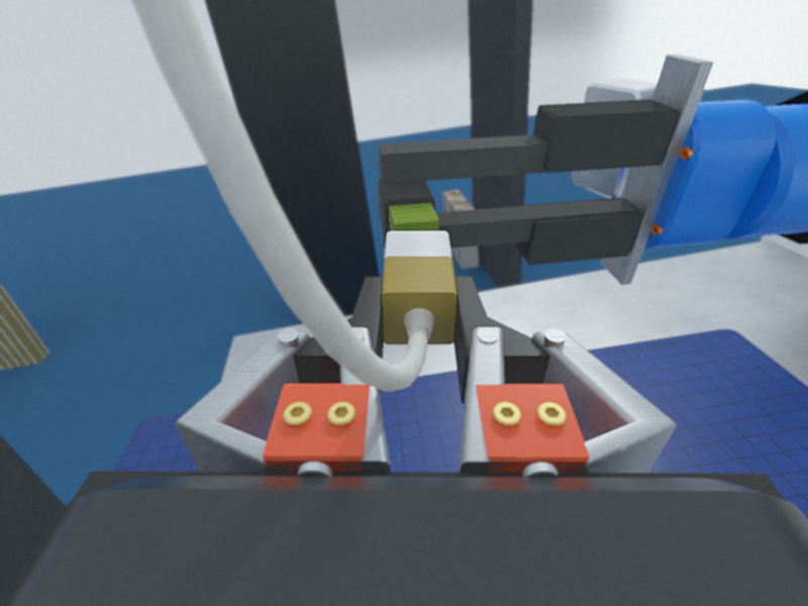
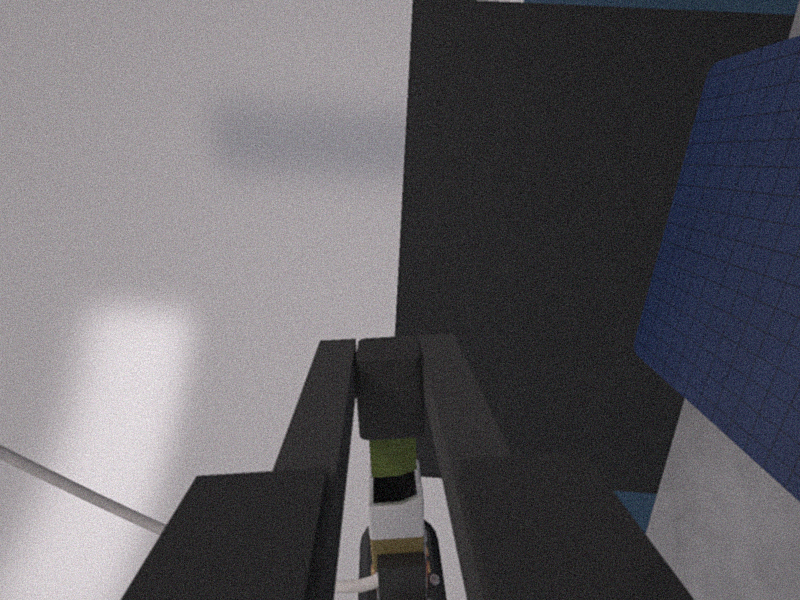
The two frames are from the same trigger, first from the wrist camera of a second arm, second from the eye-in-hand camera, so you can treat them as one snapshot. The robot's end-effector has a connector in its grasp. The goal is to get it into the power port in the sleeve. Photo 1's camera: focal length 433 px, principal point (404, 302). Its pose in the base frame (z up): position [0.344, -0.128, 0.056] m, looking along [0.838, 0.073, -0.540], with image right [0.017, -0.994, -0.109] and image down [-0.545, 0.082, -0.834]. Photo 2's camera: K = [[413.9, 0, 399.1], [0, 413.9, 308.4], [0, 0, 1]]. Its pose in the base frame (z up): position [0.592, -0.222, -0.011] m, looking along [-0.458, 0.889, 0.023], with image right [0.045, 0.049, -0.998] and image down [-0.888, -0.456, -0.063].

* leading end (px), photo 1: (416, 240)
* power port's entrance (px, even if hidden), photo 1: (417, 255)
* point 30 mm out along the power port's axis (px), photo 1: (416, 215)
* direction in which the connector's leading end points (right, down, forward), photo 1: [0.16, 0.60, -0.78]
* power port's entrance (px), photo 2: (394, 482)
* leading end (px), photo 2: (393, 460)
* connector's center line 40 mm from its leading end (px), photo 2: (387, 349)
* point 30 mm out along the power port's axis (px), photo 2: (391, 414)
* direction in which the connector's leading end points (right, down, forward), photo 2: [0.04, 0.95, 0.30]
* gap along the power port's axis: 10.5 mm
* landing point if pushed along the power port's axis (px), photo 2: (394, 482)
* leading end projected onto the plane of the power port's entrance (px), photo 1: (417, 256)
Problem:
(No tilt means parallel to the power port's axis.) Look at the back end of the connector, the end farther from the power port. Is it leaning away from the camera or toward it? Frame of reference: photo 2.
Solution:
Away
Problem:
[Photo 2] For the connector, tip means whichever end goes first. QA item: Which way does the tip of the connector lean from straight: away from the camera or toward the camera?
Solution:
The tip leans 9° toward the camera.
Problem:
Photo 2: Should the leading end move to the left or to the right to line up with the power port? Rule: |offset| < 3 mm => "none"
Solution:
none
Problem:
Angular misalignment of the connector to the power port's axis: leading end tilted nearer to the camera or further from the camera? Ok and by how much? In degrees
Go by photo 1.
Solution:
further, 1 degree
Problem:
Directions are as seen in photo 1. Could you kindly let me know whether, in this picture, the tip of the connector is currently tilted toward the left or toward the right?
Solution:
The tip is tilted toward the right.
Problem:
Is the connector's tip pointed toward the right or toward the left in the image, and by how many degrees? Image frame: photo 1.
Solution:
Toward the right, 9°
